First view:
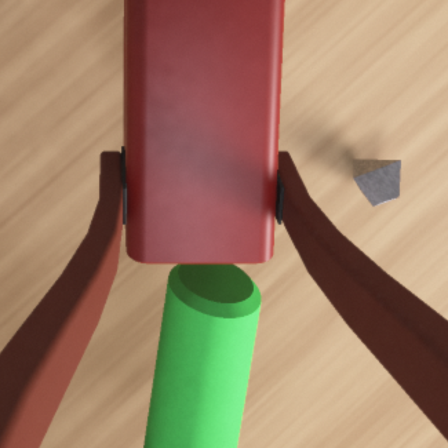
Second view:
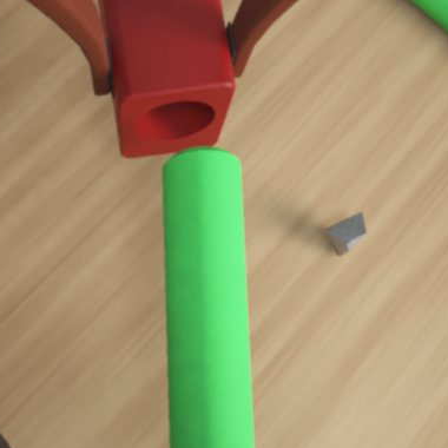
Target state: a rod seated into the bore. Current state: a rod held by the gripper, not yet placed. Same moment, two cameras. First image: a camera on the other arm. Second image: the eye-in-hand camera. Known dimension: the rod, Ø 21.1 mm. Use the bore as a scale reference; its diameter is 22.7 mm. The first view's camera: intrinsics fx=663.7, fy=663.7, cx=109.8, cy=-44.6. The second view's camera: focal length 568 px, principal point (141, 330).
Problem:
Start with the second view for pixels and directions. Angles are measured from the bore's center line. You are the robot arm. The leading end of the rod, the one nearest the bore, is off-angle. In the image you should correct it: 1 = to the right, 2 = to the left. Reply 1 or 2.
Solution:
2

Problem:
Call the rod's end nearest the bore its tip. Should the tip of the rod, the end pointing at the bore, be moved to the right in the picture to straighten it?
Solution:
No

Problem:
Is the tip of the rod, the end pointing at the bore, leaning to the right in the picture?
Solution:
Yes

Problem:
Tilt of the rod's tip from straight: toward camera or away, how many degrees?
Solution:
Away, 3°

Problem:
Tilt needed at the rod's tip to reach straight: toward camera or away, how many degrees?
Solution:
Toward, 3°

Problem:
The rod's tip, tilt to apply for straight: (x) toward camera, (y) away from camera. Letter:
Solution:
x

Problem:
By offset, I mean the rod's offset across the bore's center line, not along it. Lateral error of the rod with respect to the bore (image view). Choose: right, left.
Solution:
Right

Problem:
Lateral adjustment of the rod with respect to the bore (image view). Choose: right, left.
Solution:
Left

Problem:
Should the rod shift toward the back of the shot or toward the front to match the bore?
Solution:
Toward the back
